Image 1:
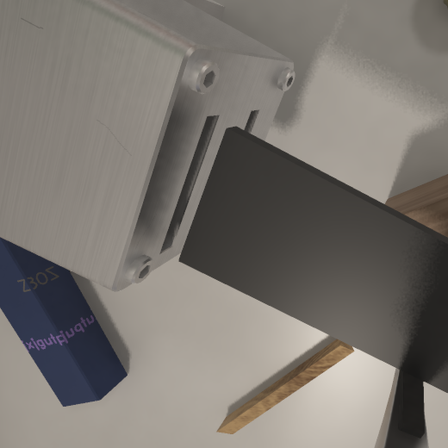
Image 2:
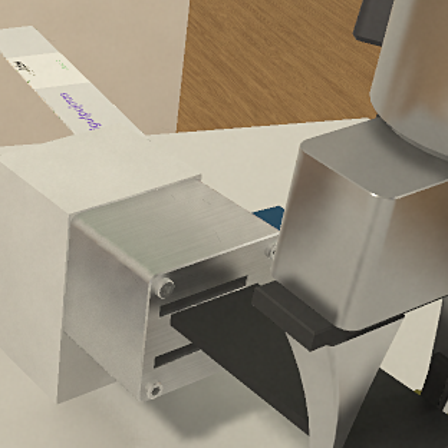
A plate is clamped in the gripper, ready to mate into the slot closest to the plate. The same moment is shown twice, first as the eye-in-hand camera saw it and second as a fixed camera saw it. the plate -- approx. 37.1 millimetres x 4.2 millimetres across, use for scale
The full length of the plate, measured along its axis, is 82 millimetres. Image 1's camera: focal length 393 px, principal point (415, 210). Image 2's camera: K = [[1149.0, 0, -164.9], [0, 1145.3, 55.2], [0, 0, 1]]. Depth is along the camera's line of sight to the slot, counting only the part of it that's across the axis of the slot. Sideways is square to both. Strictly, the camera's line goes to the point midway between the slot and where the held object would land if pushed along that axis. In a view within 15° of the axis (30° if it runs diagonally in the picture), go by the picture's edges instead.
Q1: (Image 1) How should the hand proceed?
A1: It's lined up and straight, so push it straight in.
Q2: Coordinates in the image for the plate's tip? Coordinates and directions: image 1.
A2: (205, 195)
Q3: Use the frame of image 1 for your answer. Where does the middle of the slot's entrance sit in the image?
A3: (188, 187)
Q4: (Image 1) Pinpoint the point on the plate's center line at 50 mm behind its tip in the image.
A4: (390, 289)
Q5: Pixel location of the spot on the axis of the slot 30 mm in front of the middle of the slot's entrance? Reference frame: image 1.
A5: (301, 245)
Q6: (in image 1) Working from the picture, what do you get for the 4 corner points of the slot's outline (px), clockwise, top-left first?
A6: (207, 117), (218, 115), (172, 246), (160, 253)
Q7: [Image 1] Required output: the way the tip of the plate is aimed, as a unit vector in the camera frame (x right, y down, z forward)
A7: [-0.88, -0.47, -0.08]
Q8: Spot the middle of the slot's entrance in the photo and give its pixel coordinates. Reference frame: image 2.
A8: (204, 296)
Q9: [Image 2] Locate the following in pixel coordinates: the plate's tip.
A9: (213, 303)
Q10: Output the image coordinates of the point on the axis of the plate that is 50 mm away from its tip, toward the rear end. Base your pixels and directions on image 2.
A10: (334, 392)
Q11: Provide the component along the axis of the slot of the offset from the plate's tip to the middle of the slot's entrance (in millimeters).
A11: 4.5 mm
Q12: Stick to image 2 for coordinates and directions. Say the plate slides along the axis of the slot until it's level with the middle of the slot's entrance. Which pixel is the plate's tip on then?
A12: (204, 296)
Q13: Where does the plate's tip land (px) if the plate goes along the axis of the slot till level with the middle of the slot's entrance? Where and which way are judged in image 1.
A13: (188, 187)
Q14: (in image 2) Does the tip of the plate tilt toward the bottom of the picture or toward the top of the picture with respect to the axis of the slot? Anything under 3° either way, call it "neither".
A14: neither
